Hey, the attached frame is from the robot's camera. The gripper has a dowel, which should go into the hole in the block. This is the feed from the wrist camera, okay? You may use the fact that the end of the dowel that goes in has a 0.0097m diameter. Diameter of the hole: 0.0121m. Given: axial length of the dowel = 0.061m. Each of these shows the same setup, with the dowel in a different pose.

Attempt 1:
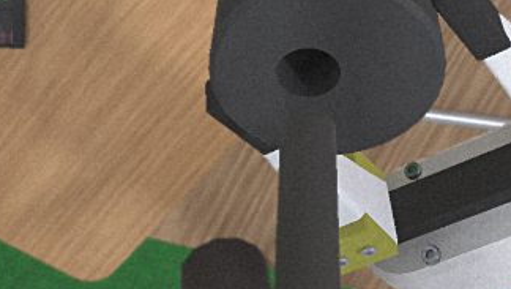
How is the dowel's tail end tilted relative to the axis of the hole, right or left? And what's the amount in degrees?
0 degrees
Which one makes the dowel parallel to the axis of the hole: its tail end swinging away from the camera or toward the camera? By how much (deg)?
0 degrees
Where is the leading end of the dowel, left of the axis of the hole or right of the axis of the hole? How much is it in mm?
0.0 mm
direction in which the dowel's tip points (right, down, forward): [0.00, -0.57, 0.82]

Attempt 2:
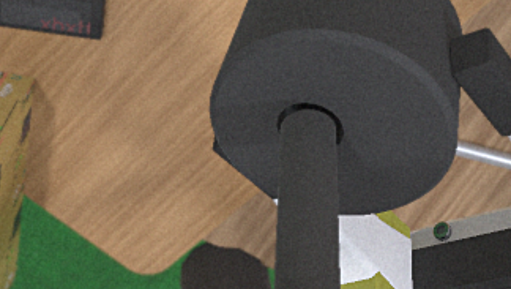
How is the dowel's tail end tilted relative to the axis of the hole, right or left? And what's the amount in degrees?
right, 10 degrees
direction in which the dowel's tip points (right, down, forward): [0.00, -0.57, 0.82]

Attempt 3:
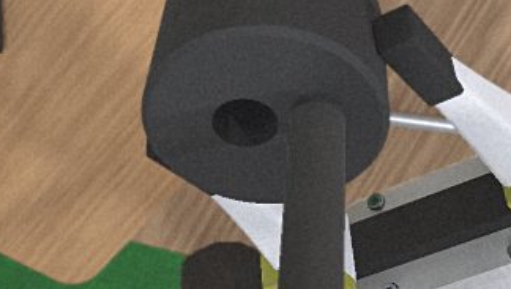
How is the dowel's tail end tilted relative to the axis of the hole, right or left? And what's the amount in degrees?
left, 1 degree
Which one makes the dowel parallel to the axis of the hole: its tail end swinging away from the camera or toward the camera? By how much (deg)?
toward, 2 degrees
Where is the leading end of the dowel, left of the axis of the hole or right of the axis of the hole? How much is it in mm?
right, 12.6 mm
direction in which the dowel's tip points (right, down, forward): [0.03, -0.61, 0.79]

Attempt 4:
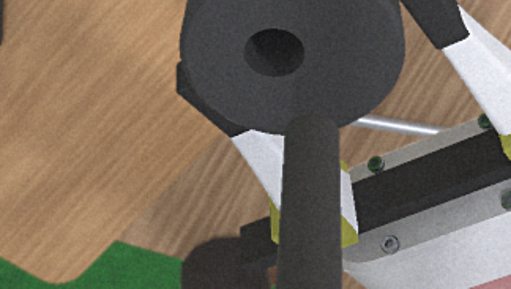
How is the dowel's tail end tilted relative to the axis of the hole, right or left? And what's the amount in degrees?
left, 1 degree
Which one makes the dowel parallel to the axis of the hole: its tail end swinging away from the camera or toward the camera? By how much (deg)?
0 degrees
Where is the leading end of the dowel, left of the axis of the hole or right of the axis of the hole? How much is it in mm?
right, 7.4 mm
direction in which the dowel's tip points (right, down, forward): [0.01, -0.54, 0.84]

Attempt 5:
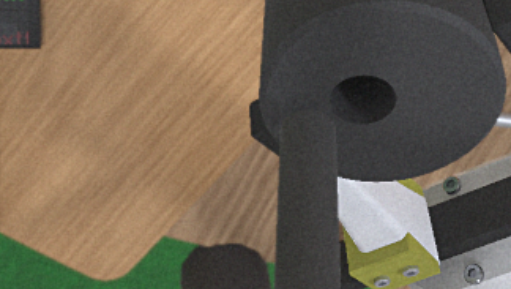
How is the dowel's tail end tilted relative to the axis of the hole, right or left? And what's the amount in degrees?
0 degrees
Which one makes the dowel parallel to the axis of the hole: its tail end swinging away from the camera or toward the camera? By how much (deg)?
away, 1 degree
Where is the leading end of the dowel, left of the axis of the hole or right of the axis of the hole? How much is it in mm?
left, 9.9 mm
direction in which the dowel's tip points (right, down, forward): [0.00, -0.57, 0.82]

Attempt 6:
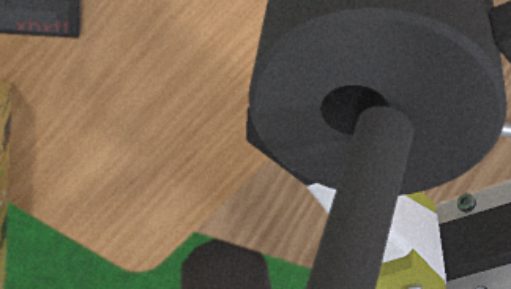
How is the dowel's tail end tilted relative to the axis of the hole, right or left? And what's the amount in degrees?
left, 11 degrees
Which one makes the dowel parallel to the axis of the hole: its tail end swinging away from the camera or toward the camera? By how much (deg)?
toward, 2 degrees
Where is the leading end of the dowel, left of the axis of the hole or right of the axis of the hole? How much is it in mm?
right, 5.4 mm
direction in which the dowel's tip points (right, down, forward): [0.27, -0.59, 0.76]

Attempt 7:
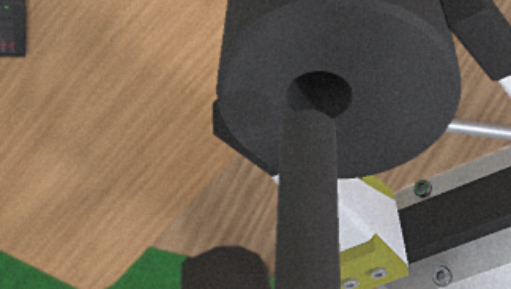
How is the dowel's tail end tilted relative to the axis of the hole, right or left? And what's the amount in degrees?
0 degrees
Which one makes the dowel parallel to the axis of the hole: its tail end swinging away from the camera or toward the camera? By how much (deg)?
0 degrees
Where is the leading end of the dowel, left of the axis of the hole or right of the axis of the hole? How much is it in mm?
left, 2.0 mm
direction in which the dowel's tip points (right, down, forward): [0.00, -0.57, 0.82]

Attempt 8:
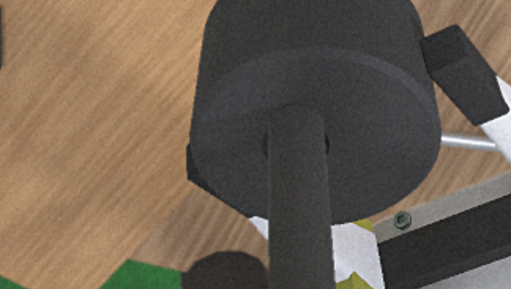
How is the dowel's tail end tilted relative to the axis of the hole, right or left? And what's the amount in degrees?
right, 2 degrees
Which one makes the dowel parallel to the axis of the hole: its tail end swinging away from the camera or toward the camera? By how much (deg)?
toward, 1 degree
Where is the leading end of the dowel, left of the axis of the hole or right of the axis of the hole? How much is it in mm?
0.0 mm
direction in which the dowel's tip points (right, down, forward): [-0.05, -0.59, 0.80]
